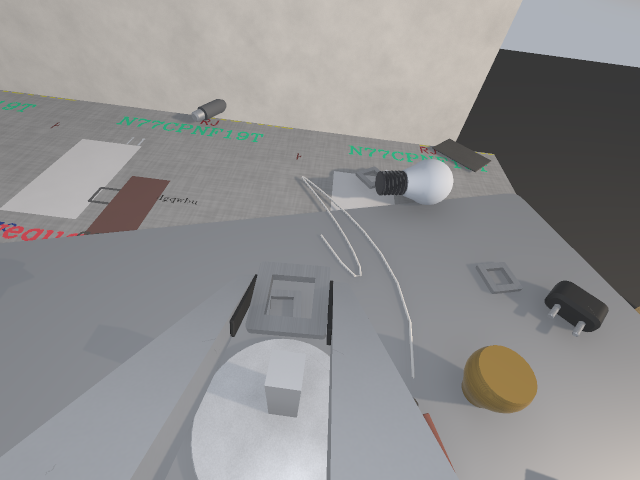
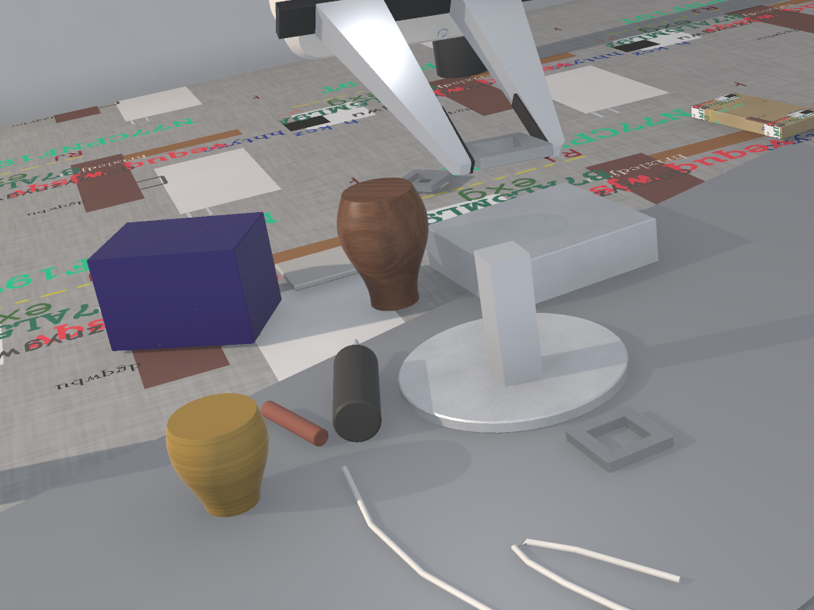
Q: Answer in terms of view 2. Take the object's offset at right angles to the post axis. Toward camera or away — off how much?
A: 11.3 mm toward the camera.
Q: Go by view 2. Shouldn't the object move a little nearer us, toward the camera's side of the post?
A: No
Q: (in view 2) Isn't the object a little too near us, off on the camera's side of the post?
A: Yes
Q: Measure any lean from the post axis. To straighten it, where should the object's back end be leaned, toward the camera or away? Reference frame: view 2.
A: It should be leaned toward the camera.
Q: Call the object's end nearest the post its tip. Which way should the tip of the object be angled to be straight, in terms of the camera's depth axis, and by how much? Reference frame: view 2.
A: Away from the camera, 5°
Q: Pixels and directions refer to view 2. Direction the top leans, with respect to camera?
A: Away from the camera.
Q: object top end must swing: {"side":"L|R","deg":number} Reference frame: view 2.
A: {"side":"L","deg":2}
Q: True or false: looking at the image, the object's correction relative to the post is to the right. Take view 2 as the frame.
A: False
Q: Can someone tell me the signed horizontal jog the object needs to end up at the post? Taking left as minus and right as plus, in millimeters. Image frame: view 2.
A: -4.7 mm
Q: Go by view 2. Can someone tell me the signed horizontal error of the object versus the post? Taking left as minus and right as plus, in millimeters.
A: +4.7 mm
